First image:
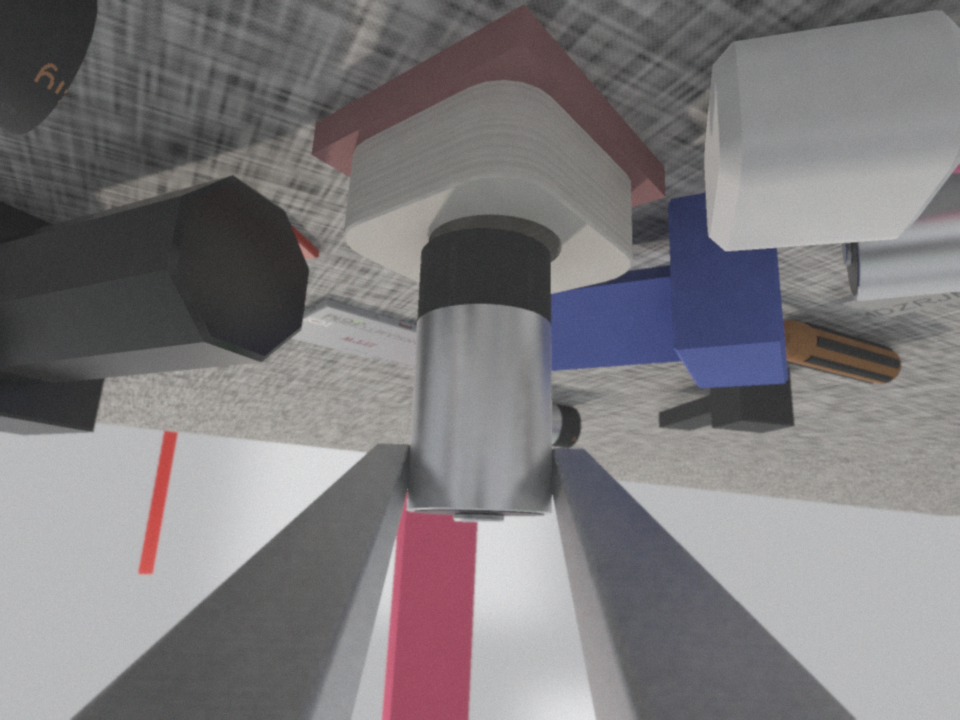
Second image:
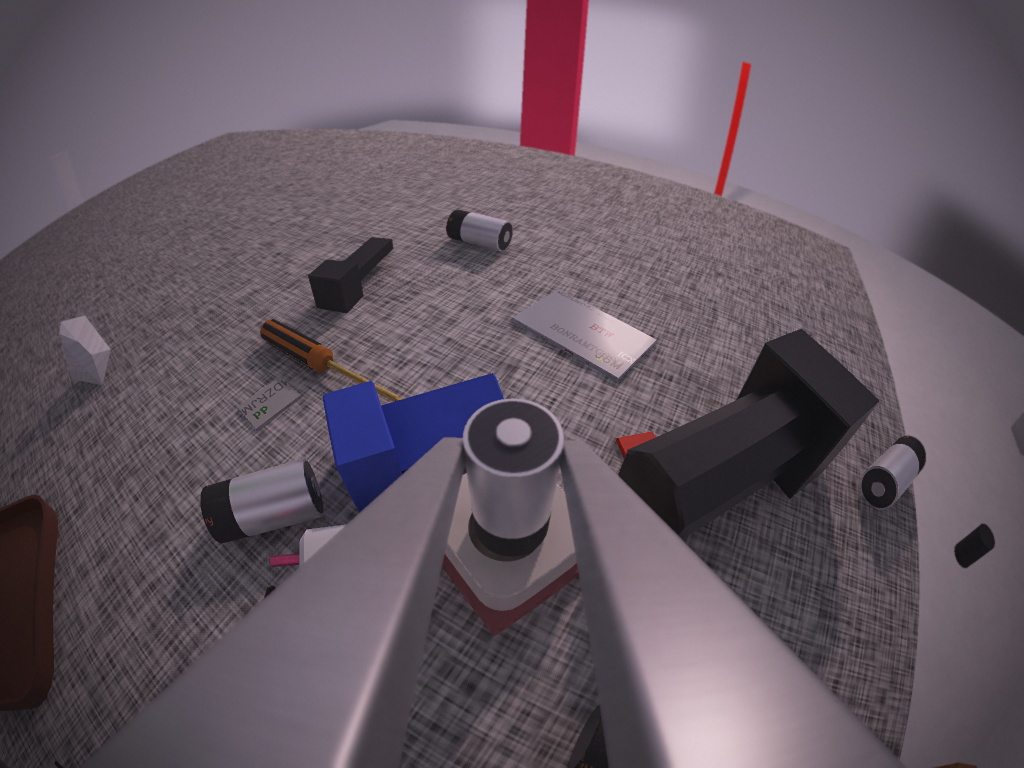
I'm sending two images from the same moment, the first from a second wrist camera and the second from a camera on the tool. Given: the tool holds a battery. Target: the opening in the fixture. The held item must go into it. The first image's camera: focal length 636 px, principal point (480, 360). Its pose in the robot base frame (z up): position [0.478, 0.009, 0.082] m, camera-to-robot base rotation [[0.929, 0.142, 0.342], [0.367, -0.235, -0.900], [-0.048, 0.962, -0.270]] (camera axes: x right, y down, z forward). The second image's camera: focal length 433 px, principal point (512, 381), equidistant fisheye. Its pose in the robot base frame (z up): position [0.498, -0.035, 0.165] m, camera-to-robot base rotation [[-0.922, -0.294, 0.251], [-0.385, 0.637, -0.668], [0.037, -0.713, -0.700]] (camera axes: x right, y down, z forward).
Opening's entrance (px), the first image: (494, 247)
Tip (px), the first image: (485, 257)
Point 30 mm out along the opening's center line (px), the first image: (488, 393)
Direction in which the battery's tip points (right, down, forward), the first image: [0.03, -0.96, 0.27]
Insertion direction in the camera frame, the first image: [0.05, -0.96, 0.27]
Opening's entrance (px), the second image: (506, 526)
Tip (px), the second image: (511, 523)
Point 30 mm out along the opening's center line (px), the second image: (508, 482)
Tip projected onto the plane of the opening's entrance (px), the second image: (511, 525)
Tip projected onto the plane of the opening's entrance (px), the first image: (486, 248)
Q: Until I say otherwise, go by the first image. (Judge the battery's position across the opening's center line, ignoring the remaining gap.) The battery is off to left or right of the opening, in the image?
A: Left
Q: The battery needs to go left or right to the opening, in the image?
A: Right
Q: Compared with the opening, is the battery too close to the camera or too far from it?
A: Too far
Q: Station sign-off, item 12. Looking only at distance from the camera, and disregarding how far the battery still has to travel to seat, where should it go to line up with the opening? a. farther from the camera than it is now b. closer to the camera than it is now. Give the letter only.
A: b
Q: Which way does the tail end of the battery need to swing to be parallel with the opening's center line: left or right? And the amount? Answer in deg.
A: Left, 1°
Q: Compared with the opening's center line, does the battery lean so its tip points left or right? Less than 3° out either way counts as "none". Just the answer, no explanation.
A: none
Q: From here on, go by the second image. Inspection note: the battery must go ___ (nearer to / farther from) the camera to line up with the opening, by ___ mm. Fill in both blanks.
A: Nearer to, 0.7 mm
